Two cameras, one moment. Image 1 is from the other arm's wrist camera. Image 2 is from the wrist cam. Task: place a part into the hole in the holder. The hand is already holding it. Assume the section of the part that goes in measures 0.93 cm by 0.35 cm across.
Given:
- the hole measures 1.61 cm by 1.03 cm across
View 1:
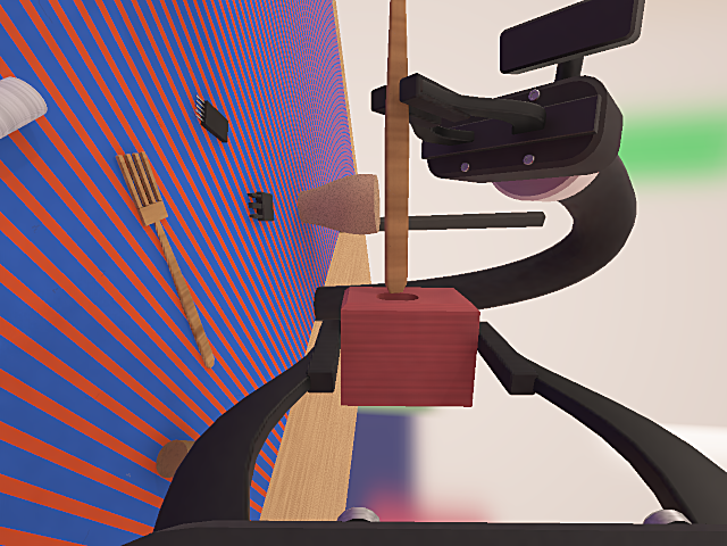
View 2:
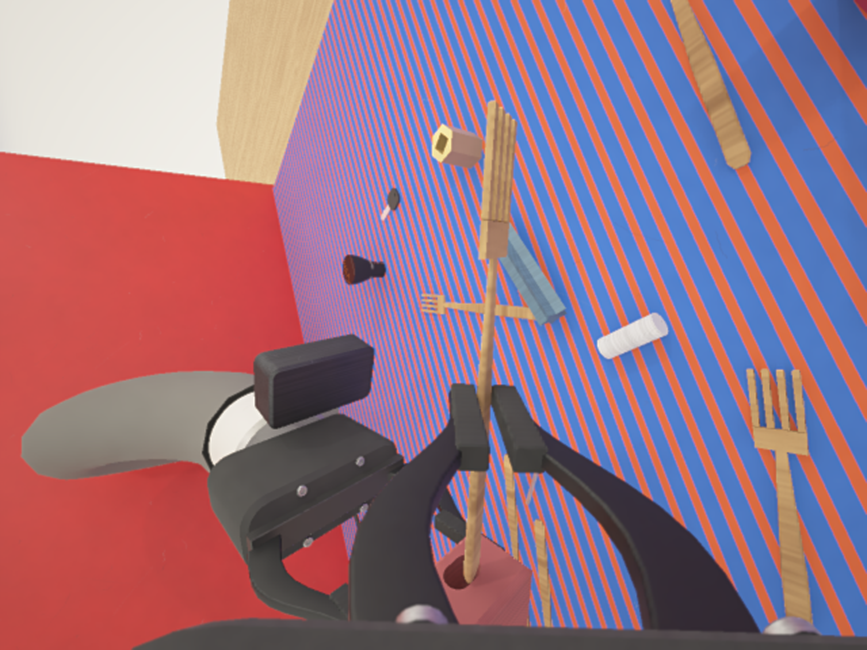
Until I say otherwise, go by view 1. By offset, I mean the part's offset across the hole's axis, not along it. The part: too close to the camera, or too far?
Too far
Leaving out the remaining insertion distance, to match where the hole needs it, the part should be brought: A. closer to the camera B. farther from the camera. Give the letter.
A
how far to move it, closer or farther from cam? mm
closer, 4 mm
